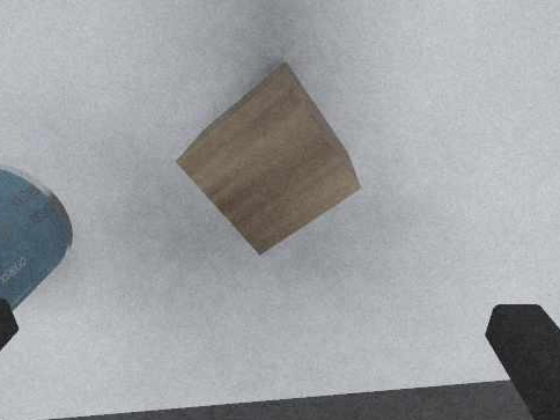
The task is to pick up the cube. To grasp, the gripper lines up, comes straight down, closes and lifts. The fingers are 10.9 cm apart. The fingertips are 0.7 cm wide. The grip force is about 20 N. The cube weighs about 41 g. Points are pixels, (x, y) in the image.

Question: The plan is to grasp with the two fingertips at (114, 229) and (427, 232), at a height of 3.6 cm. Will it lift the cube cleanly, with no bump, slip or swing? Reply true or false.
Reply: false
